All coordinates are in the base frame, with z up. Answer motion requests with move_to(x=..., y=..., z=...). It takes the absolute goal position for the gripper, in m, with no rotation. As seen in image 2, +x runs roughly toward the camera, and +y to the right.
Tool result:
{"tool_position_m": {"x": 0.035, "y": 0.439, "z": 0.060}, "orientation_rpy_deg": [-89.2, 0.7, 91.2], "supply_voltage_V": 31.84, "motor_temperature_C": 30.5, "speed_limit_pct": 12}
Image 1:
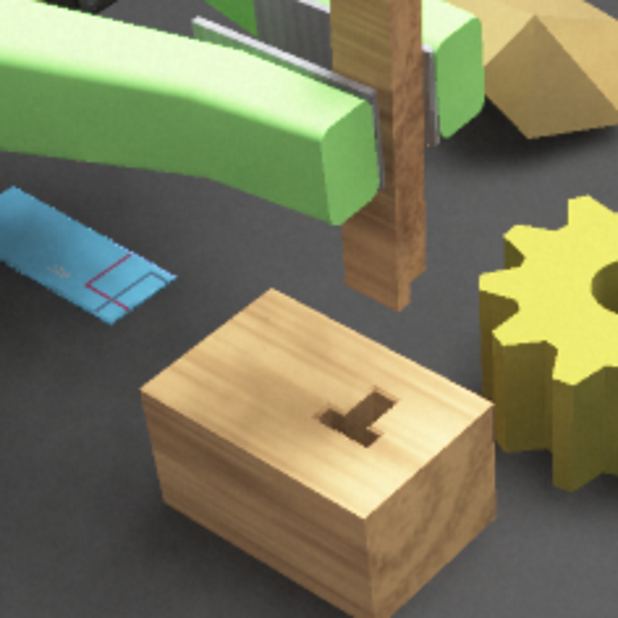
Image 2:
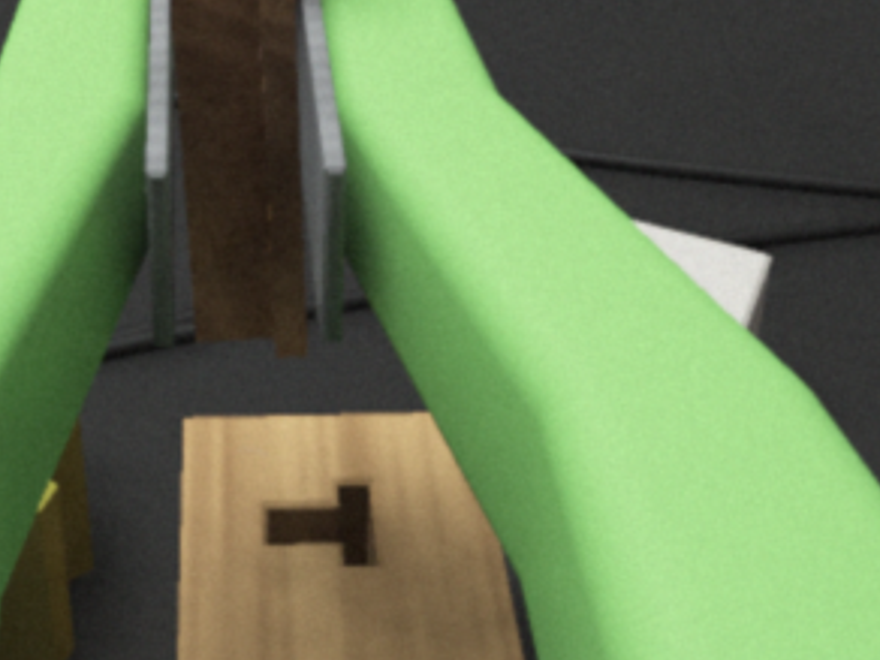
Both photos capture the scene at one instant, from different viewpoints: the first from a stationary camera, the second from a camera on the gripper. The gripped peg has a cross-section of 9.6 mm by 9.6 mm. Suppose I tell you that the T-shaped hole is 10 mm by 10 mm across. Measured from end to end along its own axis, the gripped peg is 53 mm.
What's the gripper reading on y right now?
0.439
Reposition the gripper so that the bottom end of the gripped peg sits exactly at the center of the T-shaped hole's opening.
move_to(x=0.037, y=0.445, z=0.038)
